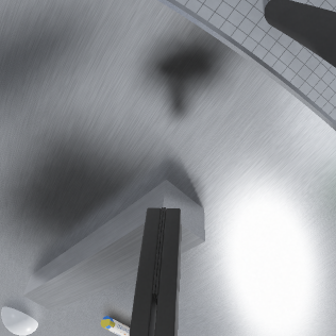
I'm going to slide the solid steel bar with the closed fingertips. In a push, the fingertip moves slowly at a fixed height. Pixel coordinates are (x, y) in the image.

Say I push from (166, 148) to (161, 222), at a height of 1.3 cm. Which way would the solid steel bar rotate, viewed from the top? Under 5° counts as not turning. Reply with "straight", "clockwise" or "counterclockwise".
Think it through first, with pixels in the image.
In the image, it goes mostly down.
The center of mass is at (90, 266).
The push's line passes right of the center of mass.
Pushing down, right of the center of mass, turns it clockwise.
Answer: clockwise
